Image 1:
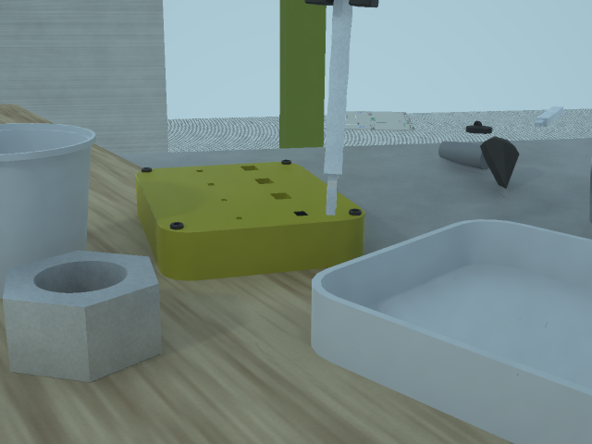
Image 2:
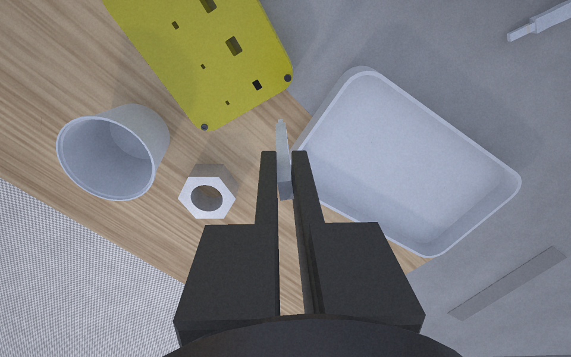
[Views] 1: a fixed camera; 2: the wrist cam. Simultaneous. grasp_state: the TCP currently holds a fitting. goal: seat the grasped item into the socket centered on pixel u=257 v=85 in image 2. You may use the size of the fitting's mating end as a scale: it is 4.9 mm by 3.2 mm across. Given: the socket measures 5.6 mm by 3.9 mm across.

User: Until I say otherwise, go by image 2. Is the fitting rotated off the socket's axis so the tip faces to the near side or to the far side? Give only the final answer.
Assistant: far side
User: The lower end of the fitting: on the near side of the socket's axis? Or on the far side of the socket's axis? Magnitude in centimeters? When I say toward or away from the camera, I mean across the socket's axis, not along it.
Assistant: 1.93 cm to the far side
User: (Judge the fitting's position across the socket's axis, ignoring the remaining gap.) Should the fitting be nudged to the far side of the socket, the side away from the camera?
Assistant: No
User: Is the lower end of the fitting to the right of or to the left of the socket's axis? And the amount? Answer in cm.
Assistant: 1.81 cm right
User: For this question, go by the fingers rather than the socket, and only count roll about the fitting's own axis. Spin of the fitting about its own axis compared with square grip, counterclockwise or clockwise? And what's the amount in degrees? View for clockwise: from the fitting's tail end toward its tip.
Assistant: Can't tell exactly from this view: somewhere between 16° clockwise and 14° counterclockwise. I'd look again from closer, or from another side.
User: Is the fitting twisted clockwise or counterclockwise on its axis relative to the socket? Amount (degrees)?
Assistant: Hard to tell from this view: probably between 34° clockwise and 4° clockwise. I'd look again from closer, or from another side.
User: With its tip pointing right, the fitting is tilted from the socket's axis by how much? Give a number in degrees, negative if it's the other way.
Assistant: -1
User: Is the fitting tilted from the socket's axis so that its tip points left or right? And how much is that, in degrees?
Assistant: 1° left
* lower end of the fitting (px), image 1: (330, 213)
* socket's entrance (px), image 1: (300, 213)
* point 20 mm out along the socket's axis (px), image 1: (301, 158)
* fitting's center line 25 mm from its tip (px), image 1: (335, 137)
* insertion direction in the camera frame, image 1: [-0.01, 0.96, 0.29]
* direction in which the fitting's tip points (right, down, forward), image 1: [-0.05, 0.97, 0.26]
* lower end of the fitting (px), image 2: (280, 122)
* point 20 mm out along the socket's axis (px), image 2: (254, 93)
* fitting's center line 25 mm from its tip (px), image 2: (281, 136)
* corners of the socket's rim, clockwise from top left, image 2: (252, 82), (257, 79), (262, 87), (256, 90)
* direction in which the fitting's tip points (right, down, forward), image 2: [-0.03, -0.47, 0.88]
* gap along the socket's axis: 0.72 cm
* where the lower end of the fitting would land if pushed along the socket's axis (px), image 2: (280, 118)
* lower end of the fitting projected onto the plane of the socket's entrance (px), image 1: (330, 234)
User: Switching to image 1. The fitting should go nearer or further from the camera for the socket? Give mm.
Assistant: Further, 24.4 mm.
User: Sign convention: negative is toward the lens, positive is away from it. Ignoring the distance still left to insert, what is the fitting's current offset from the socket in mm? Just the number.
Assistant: -24.4
